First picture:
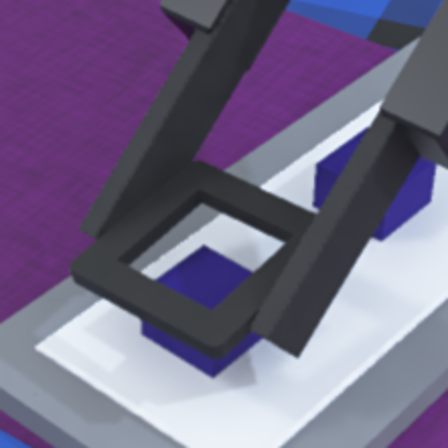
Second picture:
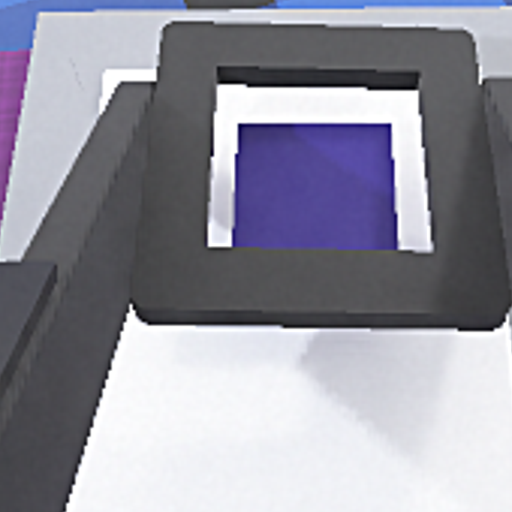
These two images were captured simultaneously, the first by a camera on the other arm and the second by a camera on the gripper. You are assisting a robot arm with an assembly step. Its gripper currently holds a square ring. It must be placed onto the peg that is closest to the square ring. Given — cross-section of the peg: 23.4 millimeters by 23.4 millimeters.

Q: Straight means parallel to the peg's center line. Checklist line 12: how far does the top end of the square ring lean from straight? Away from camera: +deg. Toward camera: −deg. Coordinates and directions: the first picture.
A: -3°
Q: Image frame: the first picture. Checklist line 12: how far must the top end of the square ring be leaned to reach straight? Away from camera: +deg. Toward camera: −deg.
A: 3°
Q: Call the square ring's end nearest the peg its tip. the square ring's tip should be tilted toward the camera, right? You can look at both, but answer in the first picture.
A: yes
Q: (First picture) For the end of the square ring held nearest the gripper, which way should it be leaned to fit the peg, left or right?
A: right
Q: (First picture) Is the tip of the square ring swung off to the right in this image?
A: Yes.
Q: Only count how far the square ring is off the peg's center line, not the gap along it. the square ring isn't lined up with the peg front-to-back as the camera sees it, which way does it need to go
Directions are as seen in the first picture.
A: forward, toward the camera
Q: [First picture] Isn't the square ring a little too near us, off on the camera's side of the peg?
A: No
